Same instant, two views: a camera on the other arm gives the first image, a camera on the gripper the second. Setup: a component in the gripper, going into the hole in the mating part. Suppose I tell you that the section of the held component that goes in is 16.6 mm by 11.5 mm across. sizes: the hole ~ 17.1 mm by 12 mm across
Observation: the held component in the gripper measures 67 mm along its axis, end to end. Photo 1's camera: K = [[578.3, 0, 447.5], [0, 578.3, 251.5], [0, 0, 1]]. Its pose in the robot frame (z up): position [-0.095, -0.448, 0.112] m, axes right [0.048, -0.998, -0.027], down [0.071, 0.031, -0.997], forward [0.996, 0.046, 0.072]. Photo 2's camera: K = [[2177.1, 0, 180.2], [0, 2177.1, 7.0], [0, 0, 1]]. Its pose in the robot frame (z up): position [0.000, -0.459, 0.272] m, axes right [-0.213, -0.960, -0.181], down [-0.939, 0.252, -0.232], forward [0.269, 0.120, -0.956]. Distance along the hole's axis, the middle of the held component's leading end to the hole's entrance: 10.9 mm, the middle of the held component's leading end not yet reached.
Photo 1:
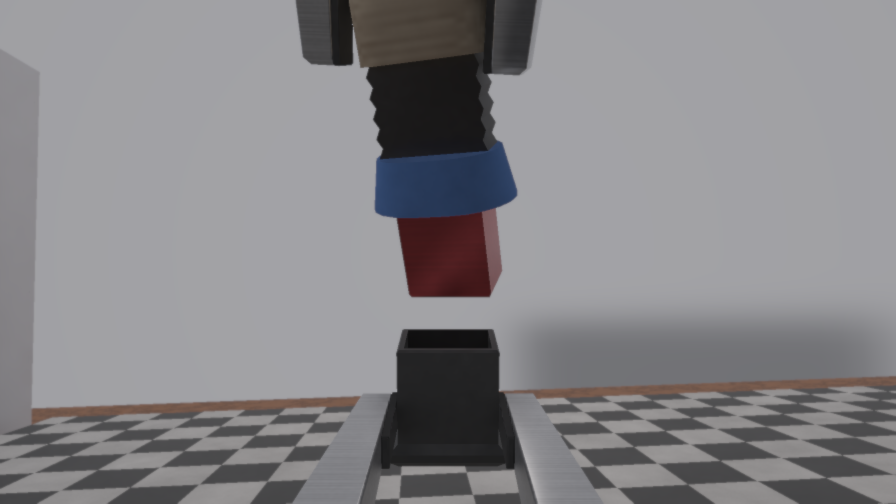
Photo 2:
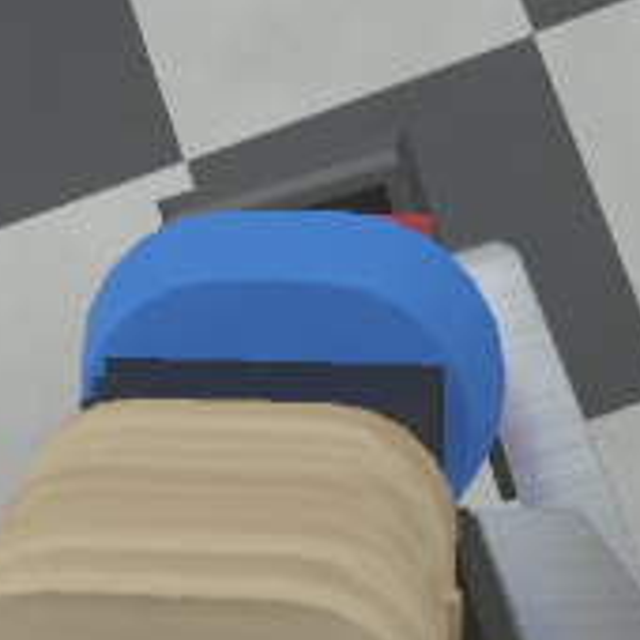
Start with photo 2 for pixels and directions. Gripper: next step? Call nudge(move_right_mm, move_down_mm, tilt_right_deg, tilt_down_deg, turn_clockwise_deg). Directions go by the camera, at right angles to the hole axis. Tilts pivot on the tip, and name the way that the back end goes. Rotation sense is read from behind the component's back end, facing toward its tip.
nudge(-1.5, 1.3, 4, -12, -16)
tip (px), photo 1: (457, 286)
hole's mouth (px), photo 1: (448, 338)
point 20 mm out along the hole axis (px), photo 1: (448, 242)
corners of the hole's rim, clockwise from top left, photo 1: (408, 330), (487, 330), (492, 348), (403, 348)
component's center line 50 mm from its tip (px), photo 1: (422, 22)
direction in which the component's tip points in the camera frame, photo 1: [0.13, 0.93, 0.34]
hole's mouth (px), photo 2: (301, 287)
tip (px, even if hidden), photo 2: (317, 286)
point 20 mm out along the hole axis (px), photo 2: (291, 320)
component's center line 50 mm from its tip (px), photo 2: (222, 596)
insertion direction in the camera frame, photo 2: [0.09, 0.02, 1.00]
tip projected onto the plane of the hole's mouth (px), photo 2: (321, 270)
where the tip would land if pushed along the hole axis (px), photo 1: (457, 337)
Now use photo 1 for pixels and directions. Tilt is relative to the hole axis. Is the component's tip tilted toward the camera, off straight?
No.
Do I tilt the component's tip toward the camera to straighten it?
Yes.
